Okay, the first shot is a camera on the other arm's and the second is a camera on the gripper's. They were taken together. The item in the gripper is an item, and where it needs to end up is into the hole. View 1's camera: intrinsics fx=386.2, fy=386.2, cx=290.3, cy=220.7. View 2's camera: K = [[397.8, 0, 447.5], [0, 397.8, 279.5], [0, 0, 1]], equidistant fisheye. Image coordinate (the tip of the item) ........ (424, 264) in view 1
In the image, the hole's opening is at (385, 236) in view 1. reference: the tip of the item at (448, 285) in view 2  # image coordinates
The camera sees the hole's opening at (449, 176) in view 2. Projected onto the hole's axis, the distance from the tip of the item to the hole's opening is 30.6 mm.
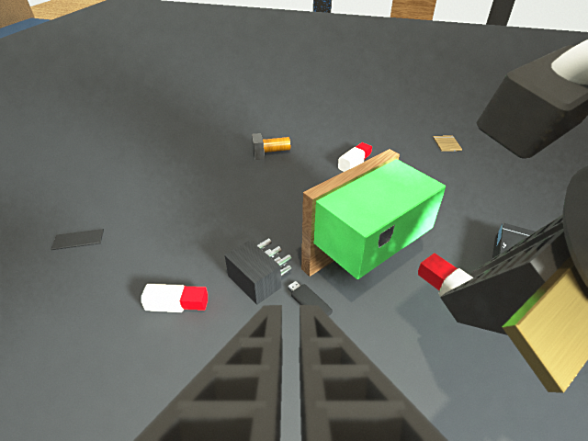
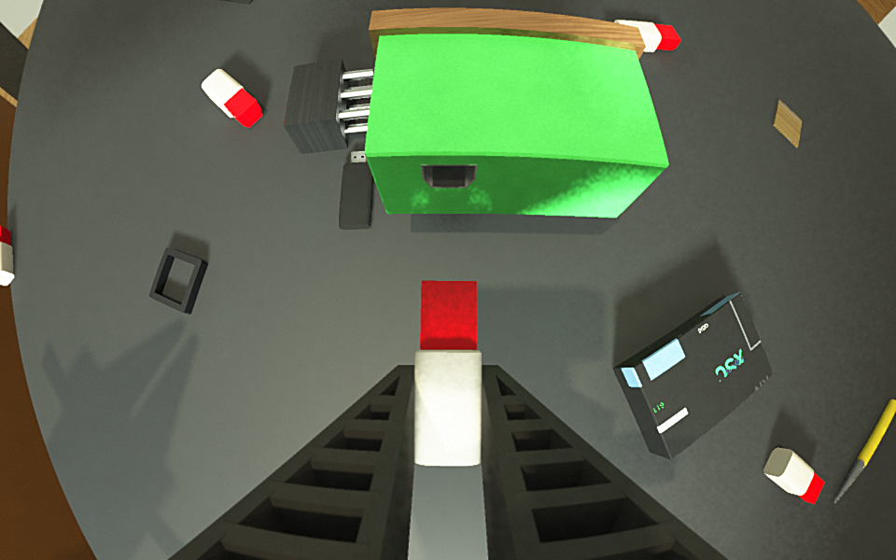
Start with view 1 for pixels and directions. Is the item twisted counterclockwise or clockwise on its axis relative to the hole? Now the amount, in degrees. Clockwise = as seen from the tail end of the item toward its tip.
0°
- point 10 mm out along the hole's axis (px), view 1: (397, 245)
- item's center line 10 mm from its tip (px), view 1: (439, 274)
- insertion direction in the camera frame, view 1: [-0.62, -0.52, 0.58]
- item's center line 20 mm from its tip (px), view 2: (448, 366)
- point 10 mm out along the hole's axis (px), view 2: (449, 210)
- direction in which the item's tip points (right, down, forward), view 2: [0.01, -0.98, 0.22]
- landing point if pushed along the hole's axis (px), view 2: (448, 176)
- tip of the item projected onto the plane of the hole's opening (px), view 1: (385, 236)
